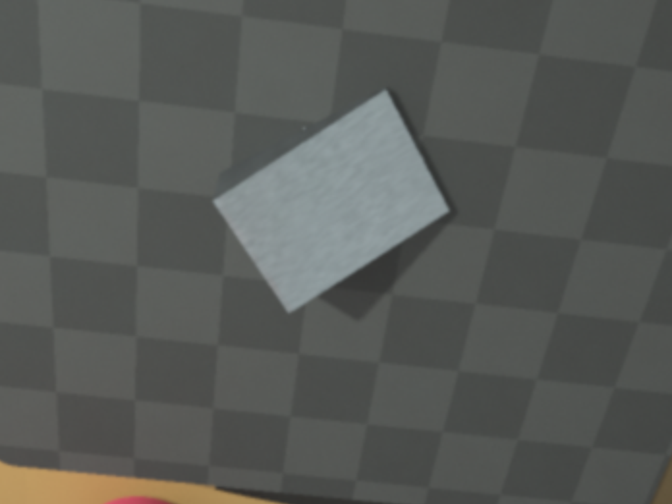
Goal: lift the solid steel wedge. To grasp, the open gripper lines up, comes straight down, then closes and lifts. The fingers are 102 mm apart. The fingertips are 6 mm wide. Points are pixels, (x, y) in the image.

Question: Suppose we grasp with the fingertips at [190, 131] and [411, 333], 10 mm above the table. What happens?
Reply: It's held firmly, and lifts cleanly.
